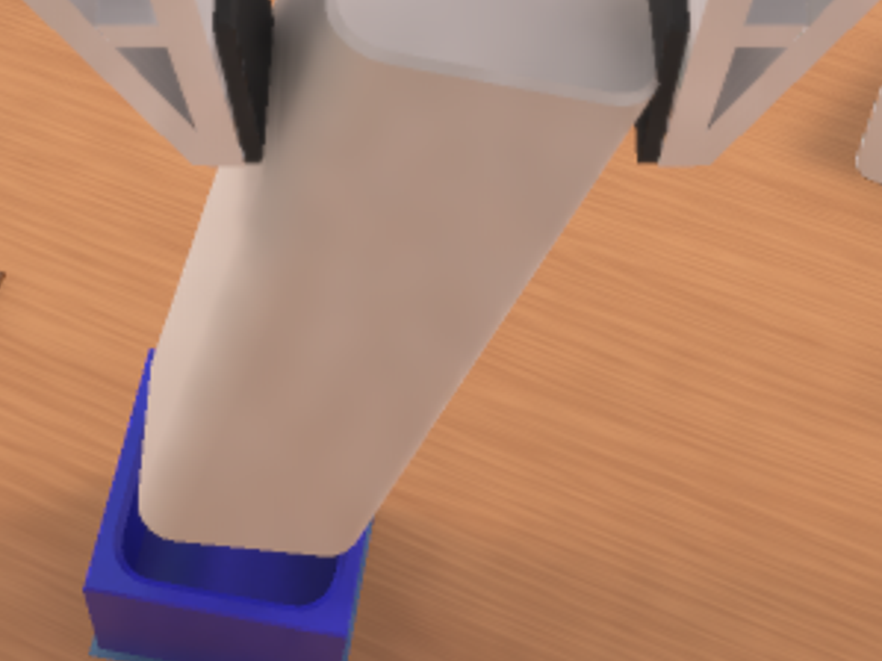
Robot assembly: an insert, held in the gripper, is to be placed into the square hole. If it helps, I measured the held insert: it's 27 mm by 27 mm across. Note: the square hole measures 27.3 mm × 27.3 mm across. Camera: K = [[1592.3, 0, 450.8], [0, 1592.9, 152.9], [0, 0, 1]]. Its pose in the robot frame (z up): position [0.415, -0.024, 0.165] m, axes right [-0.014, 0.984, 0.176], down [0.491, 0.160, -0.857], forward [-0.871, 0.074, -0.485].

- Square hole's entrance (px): (244,486)
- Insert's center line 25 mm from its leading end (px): (302,346)
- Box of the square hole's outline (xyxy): [112, 370, 366, 610]
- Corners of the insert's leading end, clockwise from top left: (158,340), (357,366), (354,556), (139,534)
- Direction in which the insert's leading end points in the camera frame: [-0.31, 0.58, 0.76]
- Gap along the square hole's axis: 13.0 mm
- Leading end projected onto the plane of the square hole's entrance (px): (253,482)
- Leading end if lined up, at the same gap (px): (245,450)
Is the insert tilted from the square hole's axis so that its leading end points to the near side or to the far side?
Near side
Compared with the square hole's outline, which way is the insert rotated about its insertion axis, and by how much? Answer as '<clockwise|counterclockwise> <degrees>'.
counterclockwise 9
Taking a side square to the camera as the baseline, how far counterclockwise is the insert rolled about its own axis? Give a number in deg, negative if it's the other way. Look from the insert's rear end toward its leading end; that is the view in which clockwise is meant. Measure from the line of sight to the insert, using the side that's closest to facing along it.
21
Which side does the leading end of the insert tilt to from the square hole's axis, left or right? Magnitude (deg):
11° left
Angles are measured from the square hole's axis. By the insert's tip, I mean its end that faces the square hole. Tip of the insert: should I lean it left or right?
Right.
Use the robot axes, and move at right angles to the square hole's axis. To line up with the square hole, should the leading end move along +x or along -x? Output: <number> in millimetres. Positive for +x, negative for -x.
0.6
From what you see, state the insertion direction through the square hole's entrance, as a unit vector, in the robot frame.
[-0.48, 0.03, -0.87]
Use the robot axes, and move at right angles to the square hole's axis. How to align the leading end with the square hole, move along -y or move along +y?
-y
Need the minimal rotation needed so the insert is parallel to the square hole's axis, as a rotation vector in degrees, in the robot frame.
[9, 7, -5]
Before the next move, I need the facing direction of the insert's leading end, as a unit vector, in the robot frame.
[-0.37, -0.15, -0.91]
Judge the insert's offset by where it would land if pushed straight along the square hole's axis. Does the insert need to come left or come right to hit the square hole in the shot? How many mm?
Left, 1.1 mm
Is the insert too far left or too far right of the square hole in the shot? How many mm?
Right, 1.1 mm
